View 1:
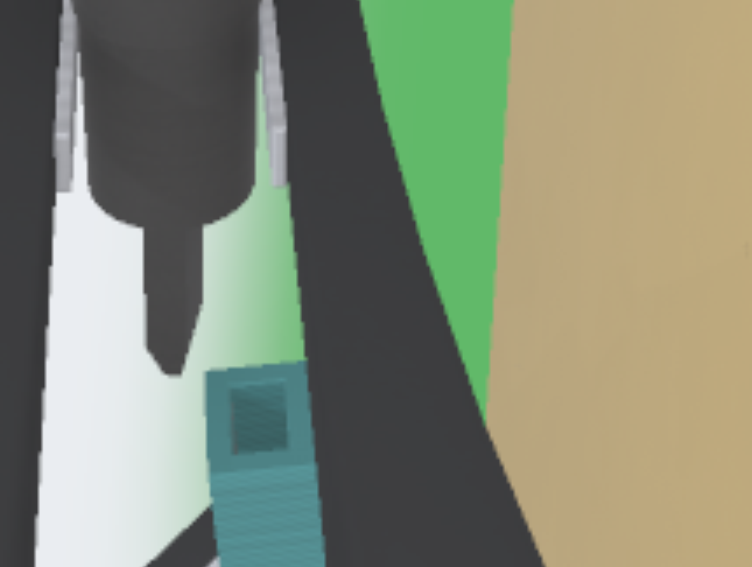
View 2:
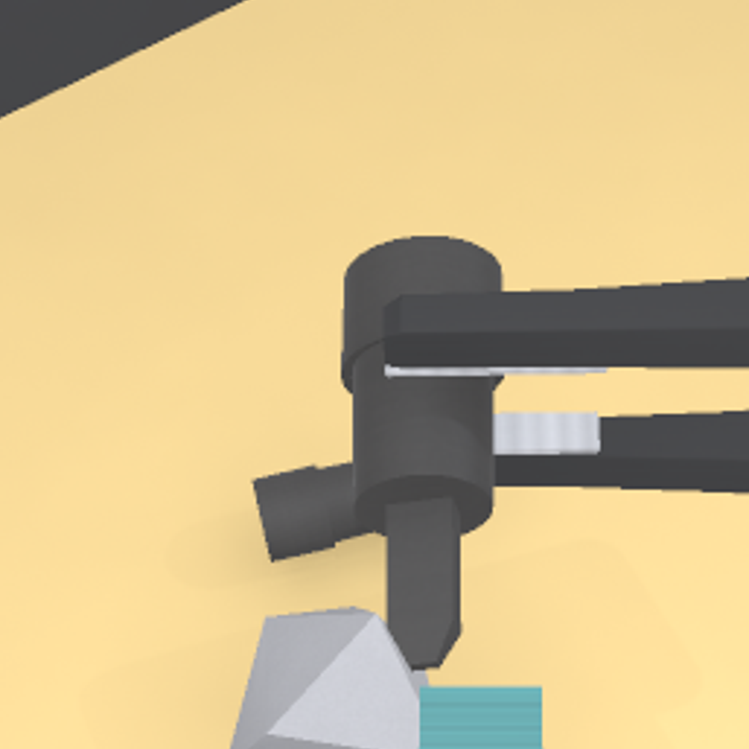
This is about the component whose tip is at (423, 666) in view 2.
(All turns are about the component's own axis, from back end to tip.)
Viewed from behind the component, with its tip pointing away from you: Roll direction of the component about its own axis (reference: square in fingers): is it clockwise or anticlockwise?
clockwise
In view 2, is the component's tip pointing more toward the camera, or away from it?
toward
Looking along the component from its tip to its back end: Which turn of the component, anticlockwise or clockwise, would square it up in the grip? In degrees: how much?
12° clockwise
